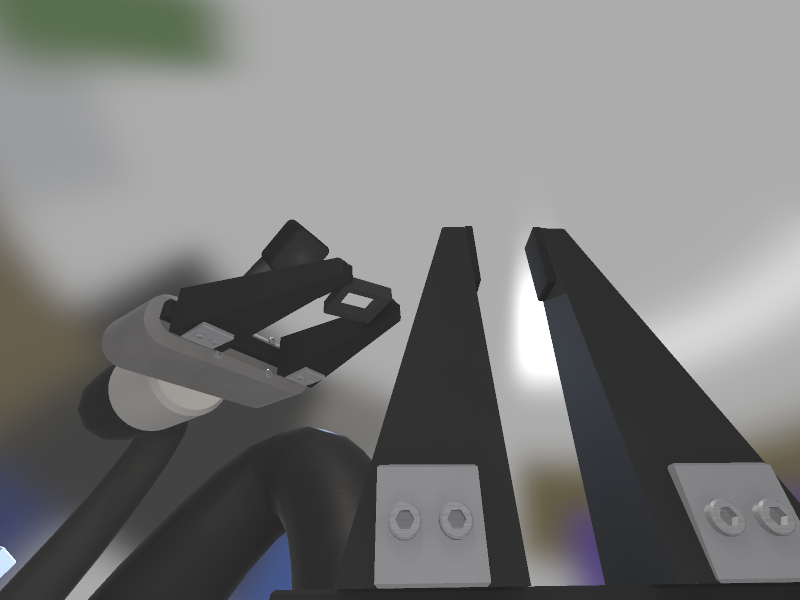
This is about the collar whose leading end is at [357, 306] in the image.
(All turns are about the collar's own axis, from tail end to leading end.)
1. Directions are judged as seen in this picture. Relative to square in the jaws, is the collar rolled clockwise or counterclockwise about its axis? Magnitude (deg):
counterclockwise, 26 degrees
